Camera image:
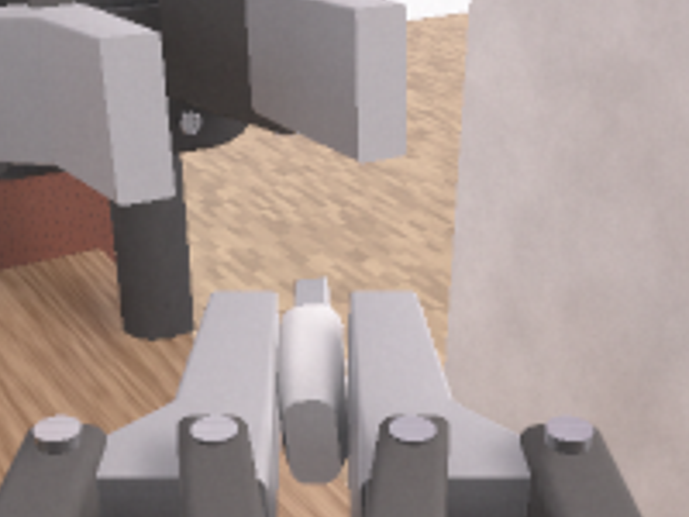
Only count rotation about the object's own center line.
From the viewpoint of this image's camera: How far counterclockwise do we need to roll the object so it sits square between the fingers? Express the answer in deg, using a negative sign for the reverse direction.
-6

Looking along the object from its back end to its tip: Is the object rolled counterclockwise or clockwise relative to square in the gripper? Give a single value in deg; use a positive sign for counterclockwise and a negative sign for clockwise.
6

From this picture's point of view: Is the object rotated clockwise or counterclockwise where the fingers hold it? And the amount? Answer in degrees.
Counterclockwise, 6°
